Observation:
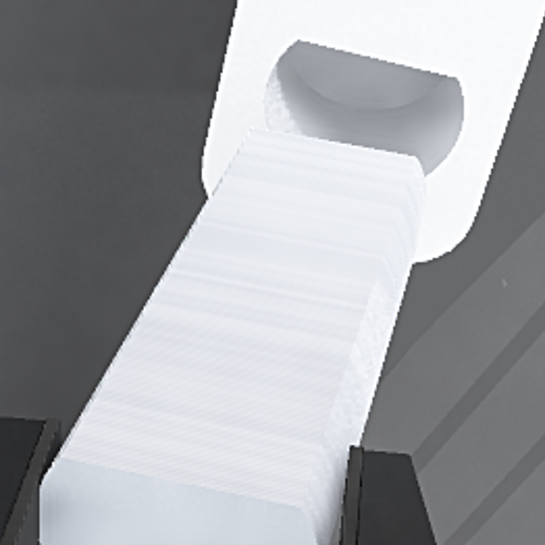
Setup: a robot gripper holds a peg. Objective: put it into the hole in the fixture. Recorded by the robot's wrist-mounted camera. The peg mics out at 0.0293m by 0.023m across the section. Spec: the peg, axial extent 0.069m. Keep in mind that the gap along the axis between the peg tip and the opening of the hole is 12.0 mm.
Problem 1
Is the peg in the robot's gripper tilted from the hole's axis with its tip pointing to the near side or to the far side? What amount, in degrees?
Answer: Far side, 1°
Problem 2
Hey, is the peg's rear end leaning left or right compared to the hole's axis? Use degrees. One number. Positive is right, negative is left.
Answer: -9
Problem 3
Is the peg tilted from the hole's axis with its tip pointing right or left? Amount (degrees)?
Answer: Right, 9°
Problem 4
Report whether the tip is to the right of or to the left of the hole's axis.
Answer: Left
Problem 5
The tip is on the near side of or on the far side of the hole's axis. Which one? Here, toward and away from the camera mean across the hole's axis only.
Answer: Far side
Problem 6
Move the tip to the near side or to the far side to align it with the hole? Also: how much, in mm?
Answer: Near side, 7 mm
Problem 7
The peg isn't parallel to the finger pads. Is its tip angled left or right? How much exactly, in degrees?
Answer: Right, 9°
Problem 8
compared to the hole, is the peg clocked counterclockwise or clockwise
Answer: counterclockwise
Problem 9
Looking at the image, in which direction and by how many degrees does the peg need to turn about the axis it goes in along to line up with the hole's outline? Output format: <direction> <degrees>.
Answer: clockwise 8
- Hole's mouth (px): (364, 109)
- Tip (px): (329, 191)
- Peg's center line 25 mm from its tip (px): (286, 289)
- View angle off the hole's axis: 30°
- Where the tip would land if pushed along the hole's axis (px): (334, 148)
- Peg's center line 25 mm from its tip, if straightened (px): (315, 297)
